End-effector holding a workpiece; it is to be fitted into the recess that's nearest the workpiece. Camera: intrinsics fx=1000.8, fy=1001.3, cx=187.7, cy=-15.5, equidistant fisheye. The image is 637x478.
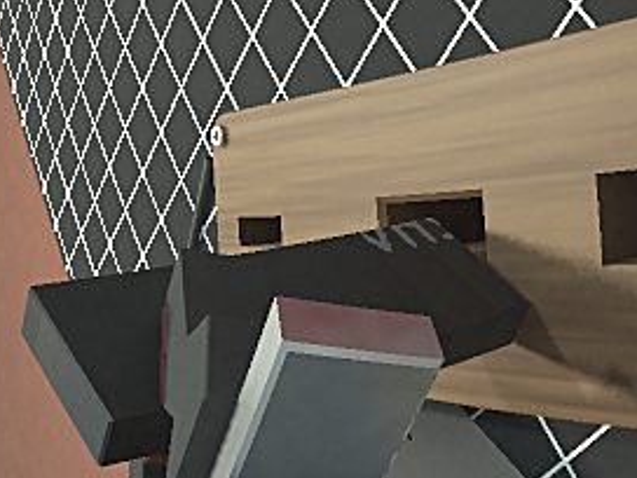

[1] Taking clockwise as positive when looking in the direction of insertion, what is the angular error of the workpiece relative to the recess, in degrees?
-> 36°

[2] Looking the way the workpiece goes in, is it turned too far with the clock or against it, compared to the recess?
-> With it

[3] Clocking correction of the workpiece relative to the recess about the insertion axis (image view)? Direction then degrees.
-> CCW 36 deg

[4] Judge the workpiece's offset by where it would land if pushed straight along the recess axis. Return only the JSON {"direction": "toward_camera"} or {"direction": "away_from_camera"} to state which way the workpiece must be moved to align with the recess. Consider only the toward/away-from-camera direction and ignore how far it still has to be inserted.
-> {"direction": "away_from_camera"}

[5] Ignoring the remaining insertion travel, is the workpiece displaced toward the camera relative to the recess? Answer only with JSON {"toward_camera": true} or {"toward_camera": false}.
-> {"toward_camera": true}

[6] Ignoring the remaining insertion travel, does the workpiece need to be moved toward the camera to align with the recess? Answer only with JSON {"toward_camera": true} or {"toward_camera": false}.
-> {"toward_camera": false}

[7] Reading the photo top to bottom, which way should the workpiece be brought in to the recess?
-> Toward the top

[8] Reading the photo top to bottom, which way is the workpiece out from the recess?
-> Toward the bottom

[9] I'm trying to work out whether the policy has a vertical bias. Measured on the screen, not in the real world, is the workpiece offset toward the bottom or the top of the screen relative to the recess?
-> Bottom

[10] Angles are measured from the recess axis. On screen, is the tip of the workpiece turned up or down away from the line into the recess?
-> up

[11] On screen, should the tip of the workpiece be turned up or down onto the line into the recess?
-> down

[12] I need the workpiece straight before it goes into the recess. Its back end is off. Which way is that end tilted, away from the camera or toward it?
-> Toward the camera.
